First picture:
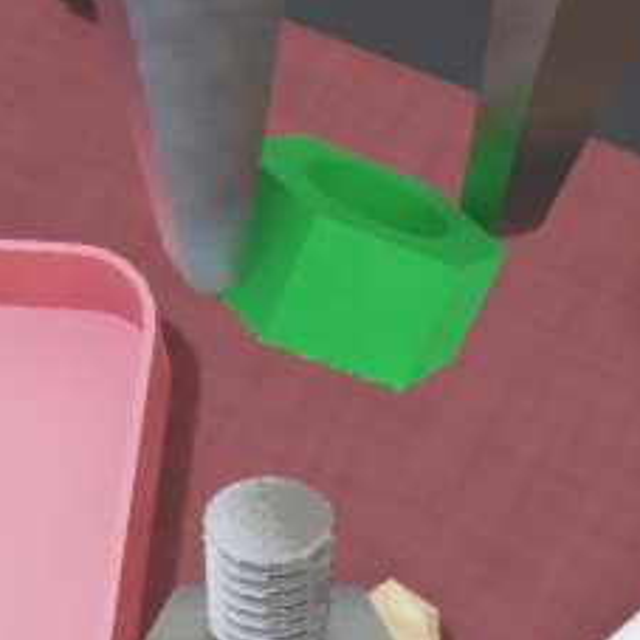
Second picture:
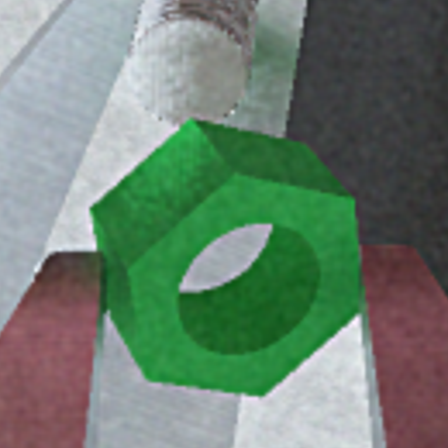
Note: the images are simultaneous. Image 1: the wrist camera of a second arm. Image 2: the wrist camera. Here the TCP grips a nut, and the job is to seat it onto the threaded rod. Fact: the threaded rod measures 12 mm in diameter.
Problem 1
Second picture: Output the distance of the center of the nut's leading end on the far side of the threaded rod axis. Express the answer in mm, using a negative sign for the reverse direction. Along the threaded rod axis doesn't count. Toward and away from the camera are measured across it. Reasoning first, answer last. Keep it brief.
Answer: The second picture: leading end at [205, 228], threaded rod at [187, 75]
The first picture: leading end at [323, 316], threaded rod at [269, 515]
Let g be the gap along the axis, d the offset away from the second picture's camera, and s the offset to the right in the second picture
s ≈ 3.6 mm
In the second picture it looks 12.5 mm out along the axis: 0.46 g + 0.89 d - 0.02 s = 12.5
In the first picture it looks 15.5 mm out along the axis: 0.76 g - 0.62 d + 0.17 s = 15.5
Solving: g = 21.9 mm, d = 2.8 mm
So: 2.8

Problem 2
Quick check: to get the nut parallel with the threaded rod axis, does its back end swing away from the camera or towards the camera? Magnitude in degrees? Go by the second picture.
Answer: away, 4°

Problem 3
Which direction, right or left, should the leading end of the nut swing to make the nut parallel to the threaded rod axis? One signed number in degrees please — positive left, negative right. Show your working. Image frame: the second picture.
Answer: Leading end at [205, 228]
10 mm back along its center line: [248, 289]
If it were straight, that would be at [196, 295]
The difference has a component of 50.8 px right
At about 12.47 px/mm, that's 50.8 / 12.47 = 4.1 mm
Its back end leans asin(4.1 / 10) = 24° that way, so its leading end points left
So: -24
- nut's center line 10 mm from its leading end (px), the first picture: [375, 199]
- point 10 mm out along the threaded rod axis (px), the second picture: [178, 127]
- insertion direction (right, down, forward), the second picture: [0.07, -0.54, 0.84]
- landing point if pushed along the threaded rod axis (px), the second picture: [221, 106]
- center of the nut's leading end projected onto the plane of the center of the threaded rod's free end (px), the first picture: [317, 527]

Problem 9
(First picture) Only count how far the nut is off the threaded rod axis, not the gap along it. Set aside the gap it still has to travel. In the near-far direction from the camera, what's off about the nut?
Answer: It's too near the camera.

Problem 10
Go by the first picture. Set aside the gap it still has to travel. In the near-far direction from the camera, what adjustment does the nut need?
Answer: Move it farther from the camera.

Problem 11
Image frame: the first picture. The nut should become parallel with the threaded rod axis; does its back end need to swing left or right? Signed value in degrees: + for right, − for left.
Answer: -22
